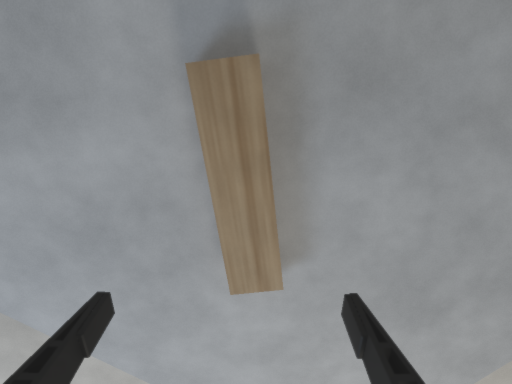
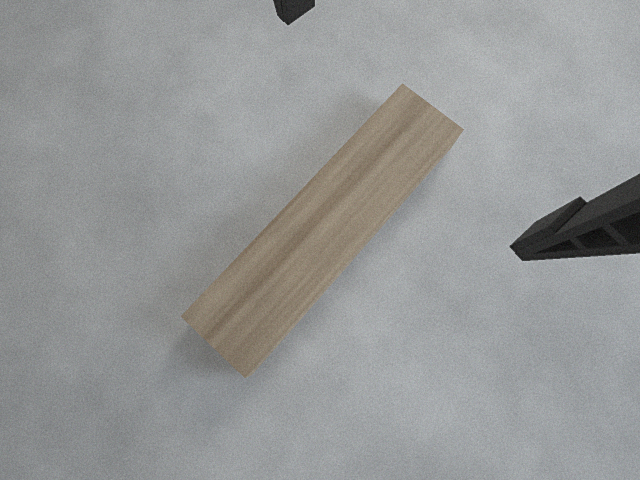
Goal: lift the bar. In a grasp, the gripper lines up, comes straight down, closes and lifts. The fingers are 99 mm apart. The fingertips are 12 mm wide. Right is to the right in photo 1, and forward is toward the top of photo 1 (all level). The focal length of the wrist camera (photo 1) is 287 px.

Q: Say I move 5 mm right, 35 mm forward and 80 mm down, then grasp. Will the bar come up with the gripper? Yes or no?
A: Yes
